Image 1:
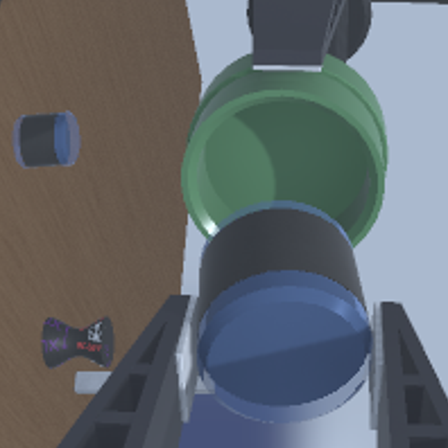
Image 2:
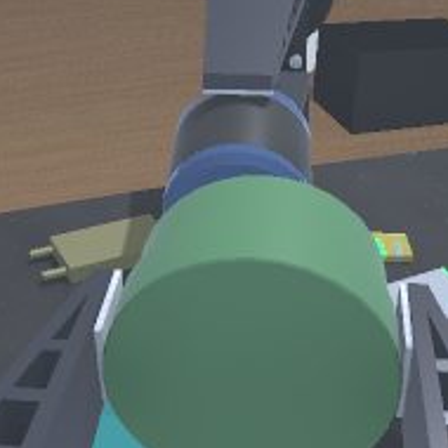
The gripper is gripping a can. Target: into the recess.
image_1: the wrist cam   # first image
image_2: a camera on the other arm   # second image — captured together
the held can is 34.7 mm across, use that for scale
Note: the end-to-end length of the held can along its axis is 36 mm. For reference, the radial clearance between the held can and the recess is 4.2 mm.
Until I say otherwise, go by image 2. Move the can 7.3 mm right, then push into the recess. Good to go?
No. Tilt the can's tail end 3° right and 7° away from the camera, pivoting on its leading end. Then make that move, and push it straight in.
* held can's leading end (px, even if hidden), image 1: (276, 262)
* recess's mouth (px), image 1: (282, 185)
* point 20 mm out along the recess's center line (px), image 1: (276, 223)
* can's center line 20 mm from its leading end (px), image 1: (281, 315)
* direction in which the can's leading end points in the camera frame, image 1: [-0.07, -0.61, 0.79]
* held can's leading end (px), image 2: (237, 220)
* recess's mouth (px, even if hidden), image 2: (262, 285)
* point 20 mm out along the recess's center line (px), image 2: (268, 234)
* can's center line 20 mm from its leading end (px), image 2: (240, 171)
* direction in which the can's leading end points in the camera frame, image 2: [-0.04, 0.67, -0.74]
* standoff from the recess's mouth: 25.1 mm
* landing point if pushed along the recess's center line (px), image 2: (226, 281)
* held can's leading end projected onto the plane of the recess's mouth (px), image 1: (283, 211)
